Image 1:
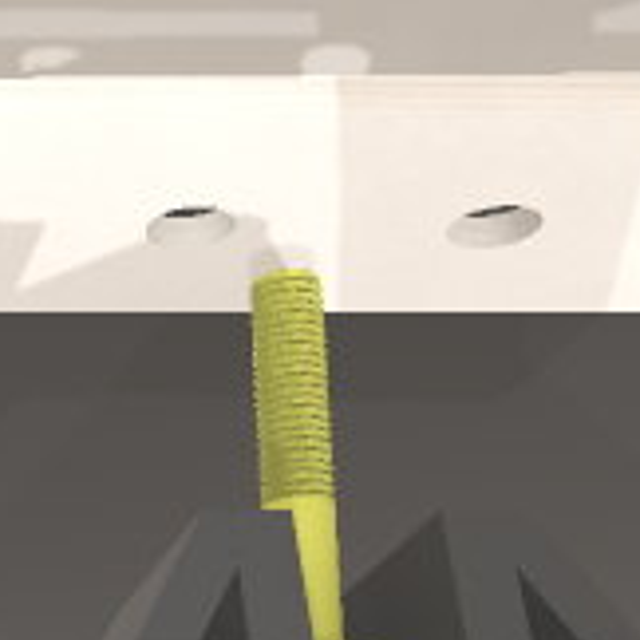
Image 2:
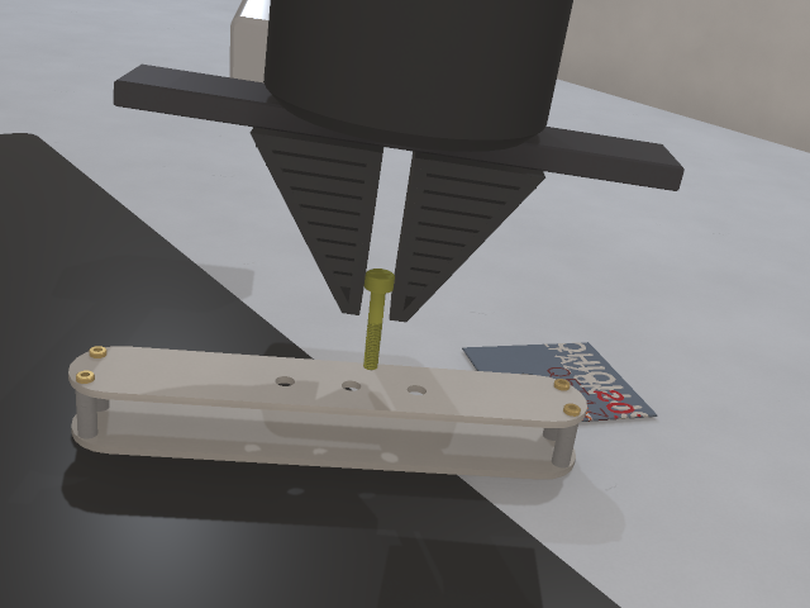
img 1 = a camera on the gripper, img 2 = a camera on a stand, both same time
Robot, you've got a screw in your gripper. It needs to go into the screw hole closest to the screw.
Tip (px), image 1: (285, 283)
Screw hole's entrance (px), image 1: (190, 228)
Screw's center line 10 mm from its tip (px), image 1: (294, 445)
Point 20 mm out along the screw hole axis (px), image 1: (203, 545)
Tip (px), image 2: (370, 366)
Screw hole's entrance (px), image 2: (351, 385)
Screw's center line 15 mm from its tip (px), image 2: (375, 316)
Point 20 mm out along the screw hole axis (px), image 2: (357, 318)
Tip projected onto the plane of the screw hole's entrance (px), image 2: (368, 382)
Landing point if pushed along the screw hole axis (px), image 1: (281, 208)
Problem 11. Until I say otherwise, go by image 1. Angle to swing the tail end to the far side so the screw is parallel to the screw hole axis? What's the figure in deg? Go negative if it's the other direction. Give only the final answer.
0.0
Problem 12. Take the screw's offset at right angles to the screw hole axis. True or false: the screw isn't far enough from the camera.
True
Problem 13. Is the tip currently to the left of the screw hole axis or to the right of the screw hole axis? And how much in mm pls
5 mm right
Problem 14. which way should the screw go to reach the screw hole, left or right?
left
